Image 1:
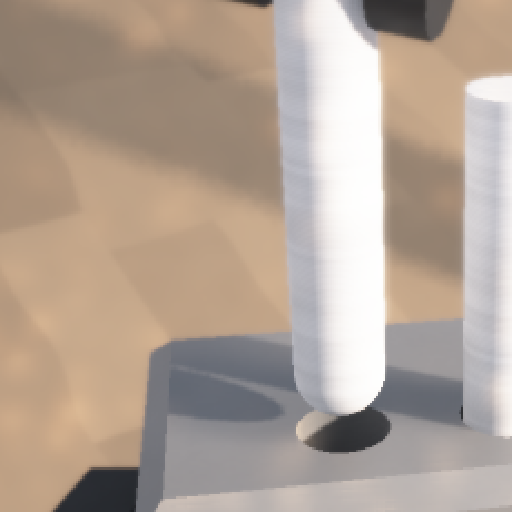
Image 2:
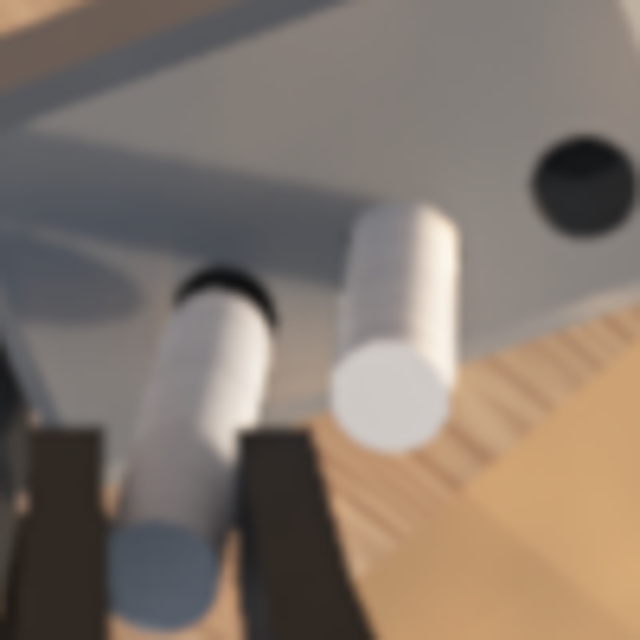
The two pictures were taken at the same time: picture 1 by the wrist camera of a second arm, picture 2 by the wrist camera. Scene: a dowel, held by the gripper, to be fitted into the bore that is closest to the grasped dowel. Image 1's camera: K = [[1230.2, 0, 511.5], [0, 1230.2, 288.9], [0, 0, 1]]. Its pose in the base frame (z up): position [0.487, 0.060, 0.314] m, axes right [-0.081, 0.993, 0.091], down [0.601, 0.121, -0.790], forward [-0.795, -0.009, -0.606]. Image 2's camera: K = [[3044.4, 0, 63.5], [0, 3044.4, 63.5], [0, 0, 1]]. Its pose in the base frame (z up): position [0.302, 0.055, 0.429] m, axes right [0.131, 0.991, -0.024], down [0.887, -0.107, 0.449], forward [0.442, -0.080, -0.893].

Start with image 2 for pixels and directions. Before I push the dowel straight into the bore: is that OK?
Yes. It's lined up and straight, so push it straight in.
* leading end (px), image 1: [341, 408]
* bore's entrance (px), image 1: [343, 427]
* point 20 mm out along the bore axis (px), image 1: [335, 197]
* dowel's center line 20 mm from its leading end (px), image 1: [332, 174]
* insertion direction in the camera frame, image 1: [-0.03, 0.91, 0.42]
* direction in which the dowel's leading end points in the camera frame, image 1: [-0.03, 0.91, 0.42]
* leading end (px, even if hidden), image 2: [219, 326]
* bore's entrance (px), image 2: [223, 316]
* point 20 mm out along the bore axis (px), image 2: [198, 420]
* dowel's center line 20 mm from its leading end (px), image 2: [193, 432]
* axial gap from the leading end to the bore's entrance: 2 mm
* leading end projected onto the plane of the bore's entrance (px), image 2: [221, 317]
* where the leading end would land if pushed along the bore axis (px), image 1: [341, 428]
